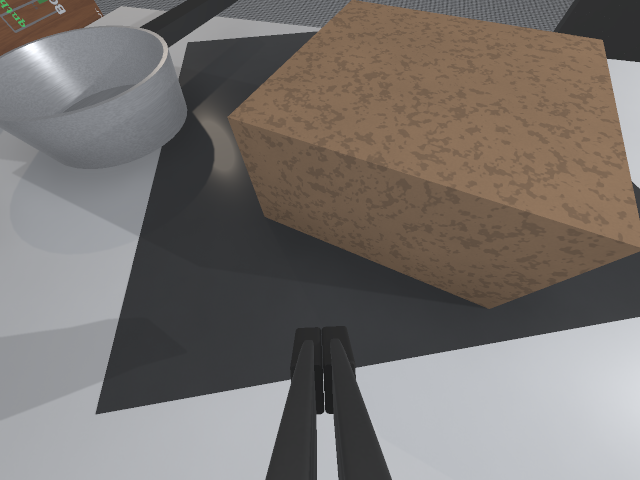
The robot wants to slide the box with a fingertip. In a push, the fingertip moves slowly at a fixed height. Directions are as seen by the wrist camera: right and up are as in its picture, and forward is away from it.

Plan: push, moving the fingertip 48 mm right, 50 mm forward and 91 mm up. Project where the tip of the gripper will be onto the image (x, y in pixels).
[402, 155]

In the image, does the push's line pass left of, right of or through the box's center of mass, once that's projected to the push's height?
Through it

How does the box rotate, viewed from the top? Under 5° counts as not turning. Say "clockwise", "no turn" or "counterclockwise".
no turn

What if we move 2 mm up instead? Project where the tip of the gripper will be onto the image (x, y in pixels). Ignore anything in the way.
[322, 342]

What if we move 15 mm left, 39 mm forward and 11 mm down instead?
[293, 335]

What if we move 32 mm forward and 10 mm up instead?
[321, 300]

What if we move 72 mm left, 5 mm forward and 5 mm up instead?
[142, 331]

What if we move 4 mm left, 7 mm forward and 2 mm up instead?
[312, 335]

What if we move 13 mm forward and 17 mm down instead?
[321, 374]

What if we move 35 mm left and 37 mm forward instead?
[256, 316]
